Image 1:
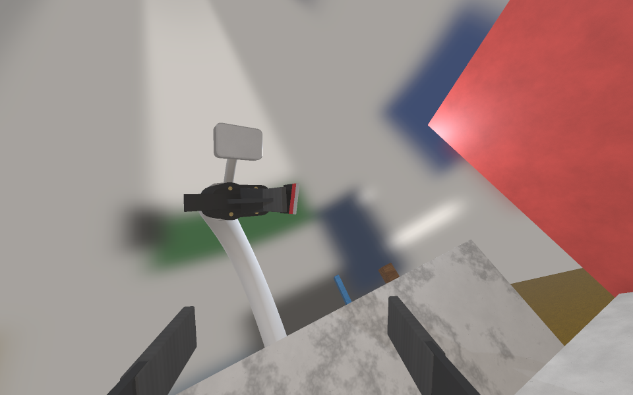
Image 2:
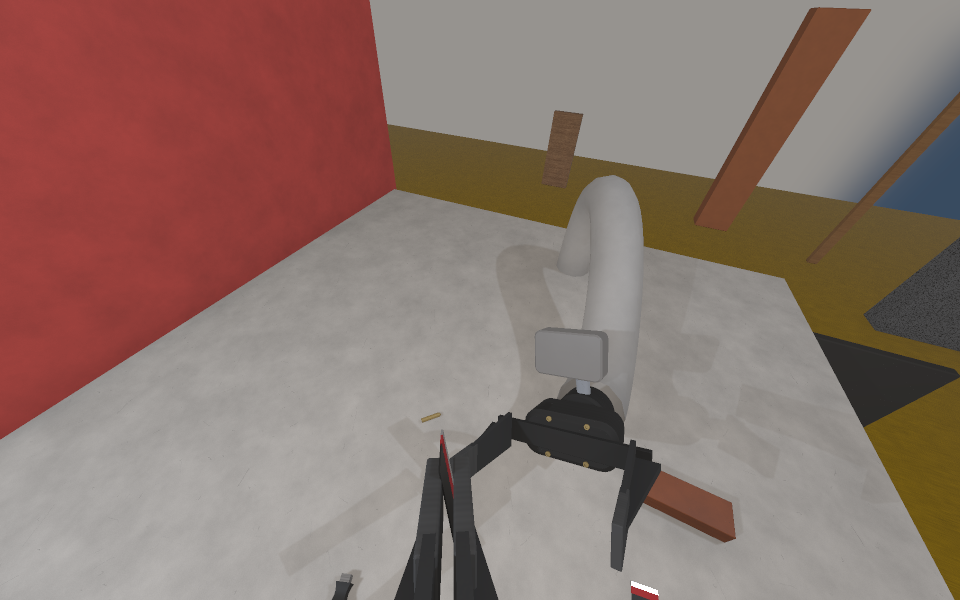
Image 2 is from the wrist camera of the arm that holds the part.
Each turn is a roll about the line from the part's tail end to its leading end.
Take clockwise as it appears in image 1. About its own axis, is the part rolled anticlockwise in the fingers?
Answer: no
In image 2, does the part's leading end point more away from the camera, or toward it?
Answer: away
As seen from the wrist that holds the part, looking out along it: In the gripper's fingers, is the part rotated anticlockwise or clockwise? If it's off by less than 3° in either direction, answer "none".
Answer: anticlockwise
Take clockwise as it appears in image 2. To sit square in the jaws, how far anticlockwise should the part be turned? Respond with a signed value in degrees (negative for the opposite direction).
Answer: -10
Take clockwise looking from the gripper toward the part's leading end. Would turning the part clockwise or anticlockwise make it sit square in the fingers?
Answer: clockwise
